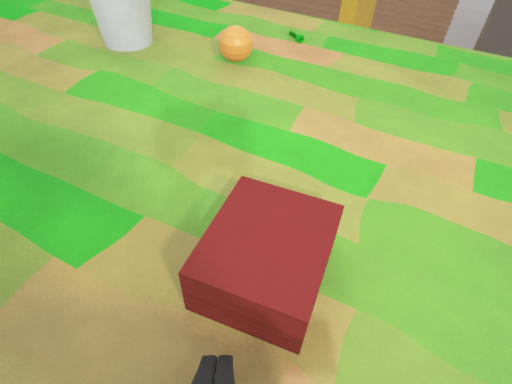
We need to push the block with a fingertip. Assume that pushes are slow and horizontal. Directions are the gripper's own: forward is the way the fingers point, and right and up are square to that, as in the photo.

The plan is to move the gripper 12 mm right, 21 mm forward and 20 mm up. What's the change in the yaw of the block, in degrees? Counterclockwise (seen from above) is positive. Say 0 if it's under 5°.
0

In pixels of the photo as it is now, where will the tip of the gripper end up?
(247, 308)

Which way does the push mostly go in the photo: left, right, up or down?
up

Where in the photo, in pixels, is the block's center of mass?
(267, 255)

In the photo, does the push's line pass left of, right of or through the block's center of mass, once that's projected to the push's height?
Through it
